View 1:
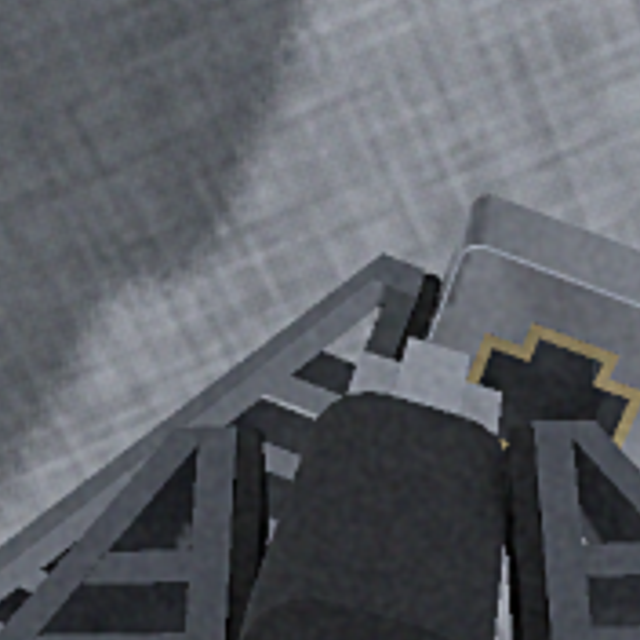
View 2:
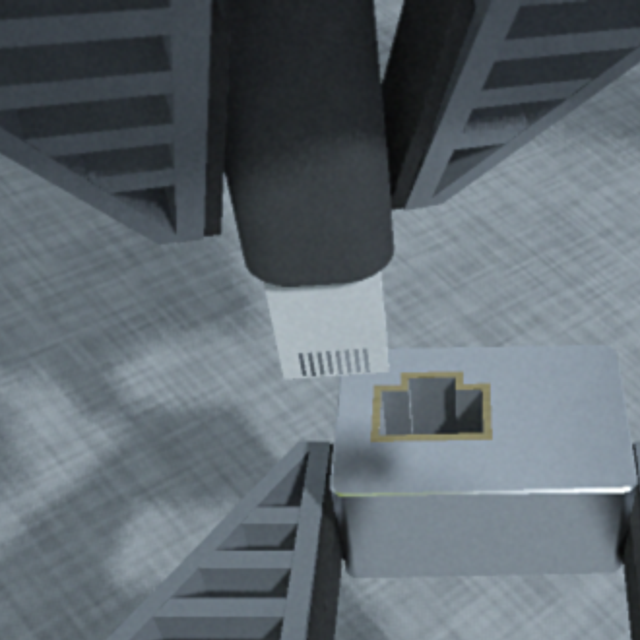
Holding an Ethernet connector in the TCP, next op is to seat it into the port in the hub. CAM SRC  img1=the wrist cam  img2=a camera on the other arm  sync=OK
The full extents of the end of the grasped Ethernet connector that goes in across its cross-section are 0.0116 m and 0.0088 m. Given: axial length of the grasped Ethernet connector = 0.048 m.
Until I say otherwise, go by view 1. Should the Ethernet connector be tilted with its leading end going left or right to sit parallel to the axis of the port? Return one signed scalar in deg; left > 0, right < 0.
0.0

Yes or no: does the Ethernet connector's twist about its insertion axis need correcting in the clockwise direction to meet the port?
Yes

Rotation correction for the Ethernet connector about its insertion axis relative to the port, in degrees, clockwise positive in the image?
+4.2

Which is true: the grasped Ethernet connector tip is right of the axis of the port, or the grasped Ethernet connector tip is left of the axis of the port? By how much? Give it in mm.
Left, 10 mm

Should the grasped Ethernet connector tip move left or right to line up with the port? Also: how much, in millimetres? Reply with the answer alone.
Right, 10 mm

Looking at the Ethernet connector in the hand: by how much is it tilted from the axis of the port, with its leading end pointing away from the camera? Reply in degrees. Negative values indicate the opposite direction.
0.0

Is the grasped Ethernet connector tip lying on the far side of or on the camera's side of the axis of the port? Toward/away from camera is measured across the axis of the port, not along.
Camera's side

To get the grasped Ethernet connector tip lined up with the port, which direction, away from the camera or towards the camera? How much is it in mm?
Away, 2 mm

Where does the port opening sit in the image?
(545, 412)

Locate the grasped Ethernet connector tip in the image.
(420, 408)

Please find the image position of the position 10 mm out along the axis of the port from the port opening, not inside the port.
(542, 456)

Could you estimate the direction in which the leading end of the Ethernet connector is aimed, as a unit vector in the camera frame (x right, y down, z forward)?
[0.10, -0.44, 0.89]

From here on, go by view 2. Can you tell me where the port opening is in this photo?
(431, 412)

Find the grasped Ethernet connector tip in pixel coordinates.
(336, 356)

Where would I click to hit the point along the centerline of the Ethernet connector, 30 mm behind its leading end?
(299, 112)

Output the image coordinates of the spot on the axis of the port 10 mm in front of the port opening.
(428, 350)

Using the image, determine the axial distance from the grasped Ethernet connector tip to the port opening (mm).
9 mm

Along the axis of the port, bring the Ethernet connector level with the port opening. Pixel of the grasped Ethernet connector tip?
(345, 414)

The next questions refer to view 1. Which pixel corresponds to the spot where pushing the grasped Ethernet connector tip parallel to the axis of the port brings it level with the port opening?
(429, 369)

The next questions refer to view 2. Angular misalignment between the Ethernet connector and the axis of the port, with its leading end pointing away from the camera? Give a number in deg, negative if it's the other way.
0.0

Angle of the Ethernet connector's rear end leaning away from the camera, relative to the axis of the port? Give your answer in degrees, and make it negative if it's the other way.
0.0
